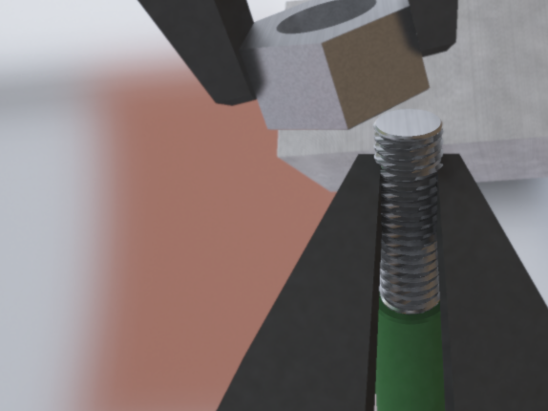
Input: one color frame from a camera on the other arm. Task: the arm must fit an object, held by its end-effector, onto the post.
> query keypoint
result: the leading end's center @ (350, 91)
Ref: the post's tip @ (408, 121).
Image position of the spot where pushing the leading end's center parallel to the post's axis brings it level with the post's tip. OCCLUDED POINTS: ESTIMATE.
(355, 201)

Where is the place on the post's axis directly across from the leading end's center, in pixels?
(406, 33)

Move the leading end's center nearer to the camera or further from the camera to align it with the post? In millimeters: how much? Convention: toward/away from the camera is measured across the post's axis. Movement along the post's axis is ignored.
32.5 mm further

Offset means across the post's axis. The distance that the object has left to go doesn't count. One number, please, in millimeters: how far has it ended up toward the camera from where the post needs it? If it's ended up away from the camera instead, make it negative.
+32.5 mm

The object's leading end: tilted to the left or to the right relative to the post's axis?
Right

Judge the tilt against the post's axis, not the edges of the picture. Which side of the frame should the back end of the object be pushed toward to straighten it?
Right

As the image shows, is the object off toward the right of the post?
No

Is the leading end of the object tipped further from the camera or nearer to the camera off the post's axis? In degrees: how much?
1 degree further

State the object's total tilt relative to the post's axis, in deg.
13
